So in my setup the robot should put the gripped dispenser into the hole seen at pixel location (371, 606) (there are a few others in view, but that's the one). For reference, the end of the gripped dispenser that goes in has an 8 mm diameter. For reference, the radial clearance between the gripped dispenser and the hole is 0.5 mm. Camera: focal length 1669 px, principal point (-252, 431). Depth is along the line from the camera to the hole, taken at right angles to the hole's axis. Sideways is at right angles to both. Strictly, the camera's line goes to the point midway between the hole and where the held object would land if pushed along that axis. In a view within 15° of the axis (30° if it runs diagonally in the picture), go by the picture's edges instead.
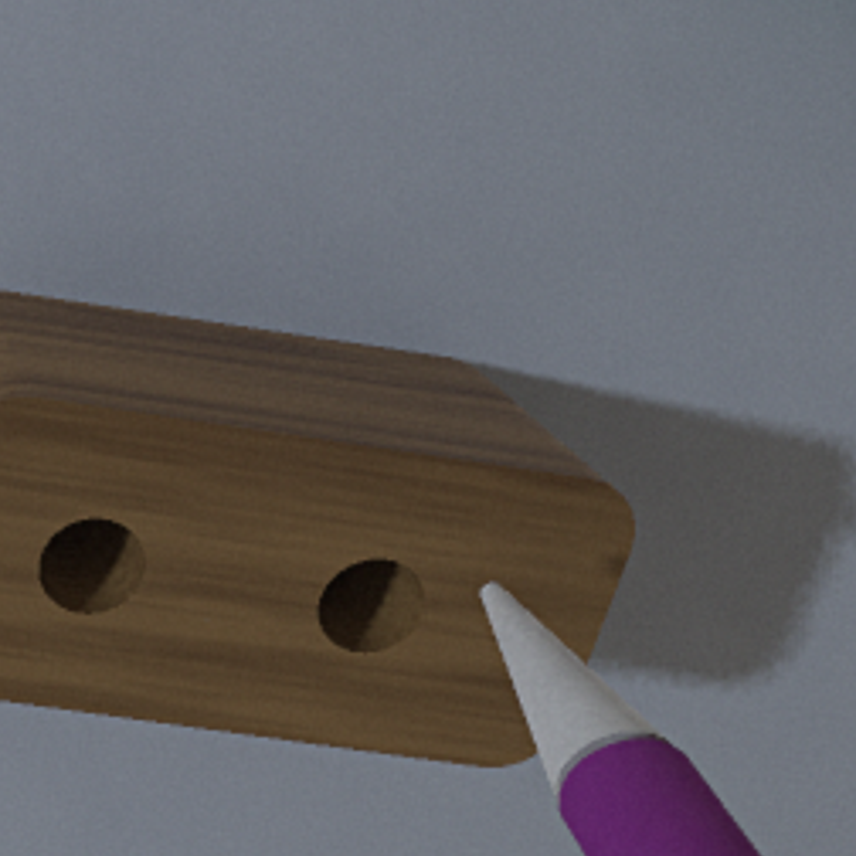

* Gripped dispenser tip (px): (491, 591)
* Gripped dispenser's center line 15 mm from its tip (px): (573, 713)
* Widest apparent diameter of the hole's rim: 110 px
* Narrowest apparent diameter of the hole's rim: 91 px
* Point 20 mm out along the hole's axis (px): (462, 735)
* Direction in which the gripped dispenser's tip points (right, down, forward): [0.02, -0.47, 0.88]
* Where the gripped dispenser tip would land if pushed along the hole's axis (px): (433, 524)
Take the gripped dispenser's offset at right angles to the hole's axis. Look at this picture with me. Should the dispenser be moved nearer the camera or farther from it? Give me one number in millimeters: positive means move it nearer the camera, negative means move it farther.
-3.2 mm
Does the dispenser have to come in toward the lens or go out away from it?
out
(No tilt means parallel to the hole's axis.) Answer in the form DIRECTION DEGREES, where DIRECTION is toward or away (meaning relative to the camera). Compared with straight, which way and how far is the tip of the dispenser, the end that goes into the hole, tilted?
toward 4
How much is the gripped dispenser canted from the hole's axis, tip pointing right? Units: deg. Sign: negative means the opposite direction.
+4
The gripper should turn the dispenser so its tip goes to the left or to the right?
So the tip goes to the left.
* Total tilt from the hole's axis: 6 deg
